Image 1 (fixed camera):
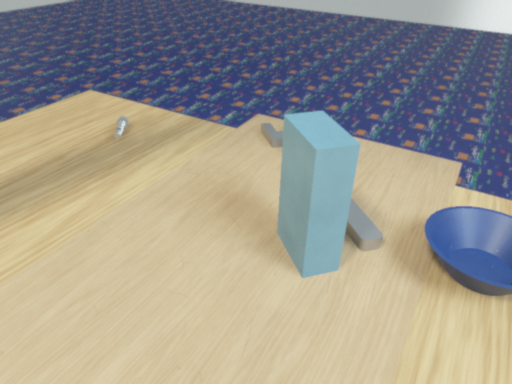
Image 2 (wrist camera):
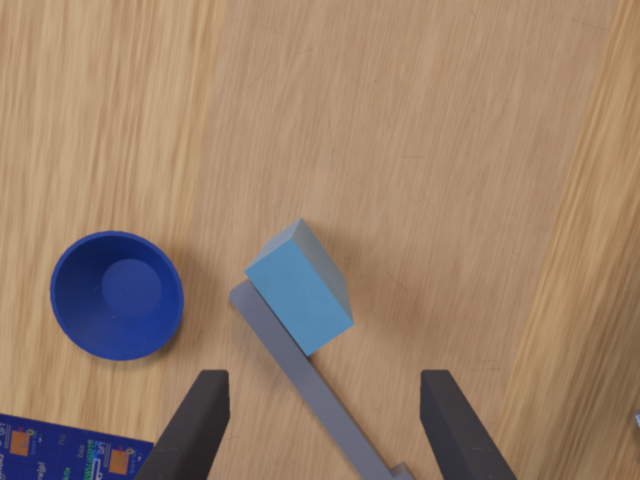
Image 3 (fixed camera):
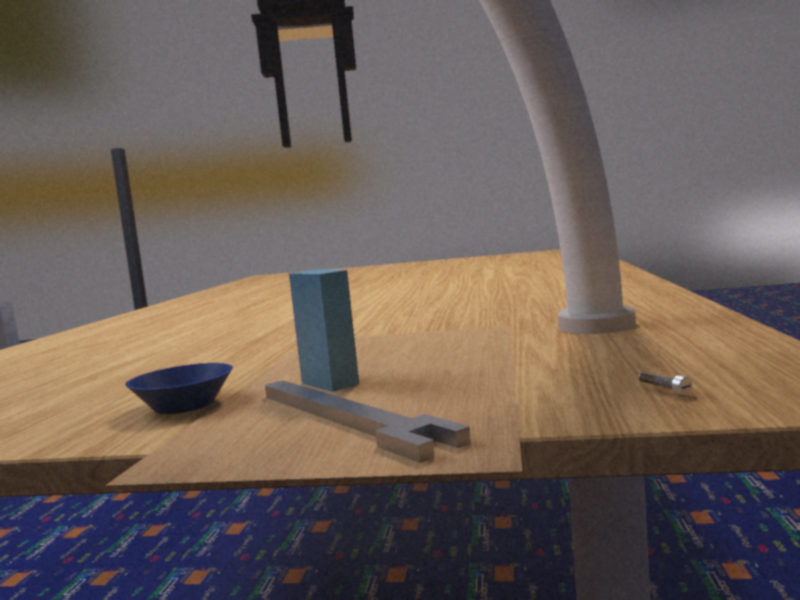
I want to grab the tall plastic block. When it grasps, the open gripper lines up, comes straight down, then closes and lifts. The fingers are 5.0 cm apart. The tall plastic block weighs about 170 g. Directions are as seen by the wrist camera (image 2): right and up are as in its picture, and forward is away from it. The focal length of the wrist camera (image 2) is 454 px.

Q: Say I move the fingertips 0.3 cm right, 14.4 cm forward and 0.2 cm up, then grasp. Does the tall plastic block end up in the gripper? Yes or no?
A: No

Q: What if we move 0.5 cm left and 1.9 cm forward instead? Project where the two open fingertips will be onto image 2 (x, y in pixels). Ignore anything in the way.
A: (225, 372) and (388, 372)

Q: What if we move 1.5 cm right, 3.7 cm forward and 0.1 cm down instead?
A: (294, 360) and (438, 360)
